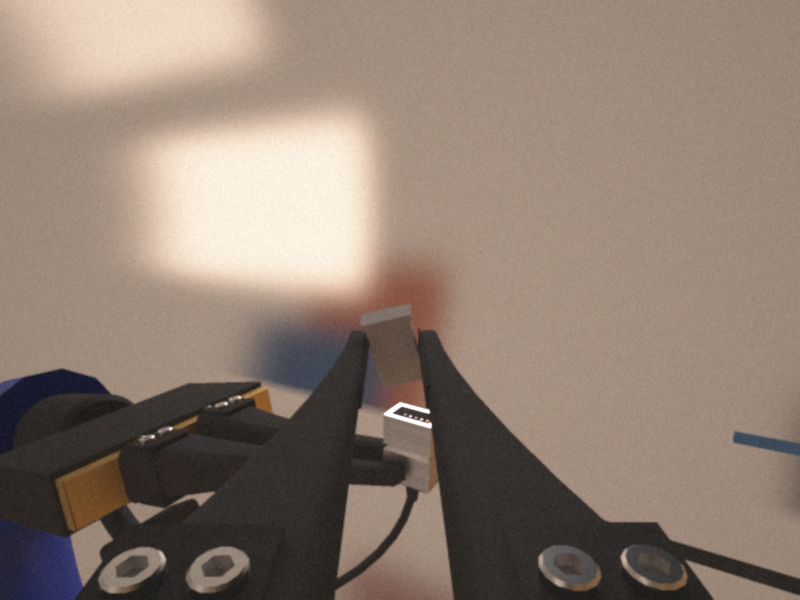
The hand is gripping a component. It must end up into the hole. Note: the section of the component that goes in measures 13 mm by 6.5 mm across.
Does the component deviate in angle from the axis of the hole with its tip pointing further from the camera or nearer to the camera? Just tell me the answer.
Further

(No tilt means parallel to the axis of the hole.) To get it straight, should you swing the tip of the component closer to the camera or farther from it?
closer

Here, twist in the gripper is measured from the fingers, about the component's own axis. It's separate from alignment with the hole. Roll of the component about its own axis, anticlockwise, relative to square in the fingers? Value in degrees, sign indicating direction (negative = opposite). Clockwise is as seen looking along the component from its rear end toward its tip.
1

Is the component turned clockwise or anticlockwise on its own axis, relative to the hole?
Anticlockwise

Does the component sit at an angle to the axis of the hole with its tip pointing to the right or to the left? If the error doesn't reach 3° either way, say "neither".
Right
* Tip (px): (403, 378)
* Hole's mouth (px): (414, 414)
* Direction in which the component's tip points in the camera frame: [0.24, 0.87, 0.43]
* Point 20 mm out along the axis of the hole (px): (416, 354)
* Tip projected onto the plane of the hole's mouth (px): (403, 417)
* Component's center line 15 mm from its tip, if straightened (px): (404, 330)
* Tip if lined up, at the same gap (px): (415, 376)
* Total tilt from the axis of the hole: 20°
